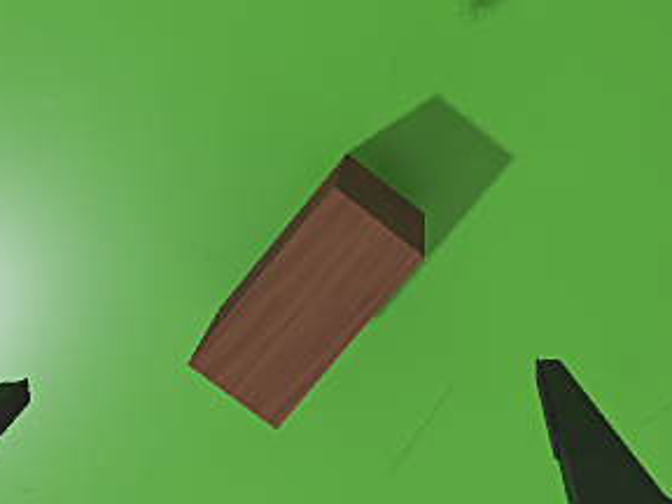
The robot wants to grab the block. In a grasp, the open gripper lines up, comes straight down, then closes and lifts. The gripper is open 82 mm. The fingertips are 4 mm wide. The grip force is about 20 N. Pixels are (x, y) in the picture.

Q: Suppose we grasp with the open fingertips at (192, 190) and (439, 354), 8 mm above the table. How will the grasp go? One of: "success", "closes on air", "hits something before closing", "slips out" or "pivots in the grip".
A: success
